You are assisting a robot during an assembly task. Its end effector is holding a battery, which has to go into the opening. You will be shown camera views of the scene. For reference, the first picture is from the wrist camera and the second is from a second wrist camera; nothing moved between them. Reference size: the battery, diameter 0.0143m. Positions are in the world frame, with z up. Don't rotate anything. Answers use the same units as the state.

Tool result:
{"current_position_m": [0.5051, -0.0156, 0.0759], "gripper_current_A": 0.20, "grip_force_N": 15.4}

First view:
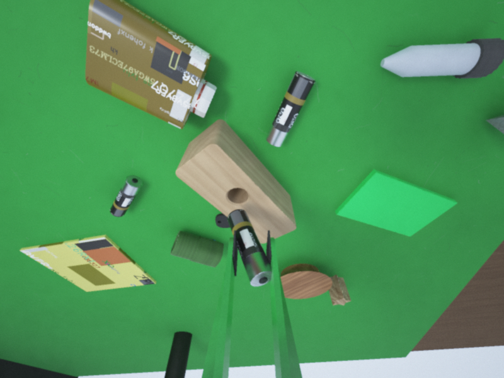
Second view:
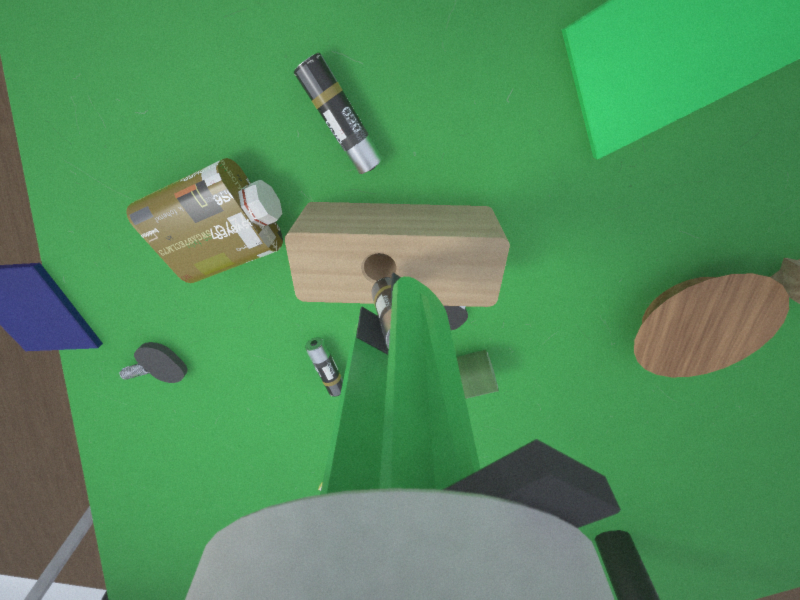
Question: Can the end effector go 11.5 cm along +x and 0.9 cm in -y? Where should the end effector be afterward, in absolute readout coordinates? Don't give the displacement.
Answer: [0.6201, -0.0246, 0.0759]
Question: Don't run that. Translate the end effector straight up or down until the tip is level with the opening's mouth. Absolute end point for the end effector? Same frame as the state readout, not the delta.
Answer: [0.5051, -0.0156, 0.0613]
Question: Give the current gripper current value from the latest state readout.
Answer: 0.20 A
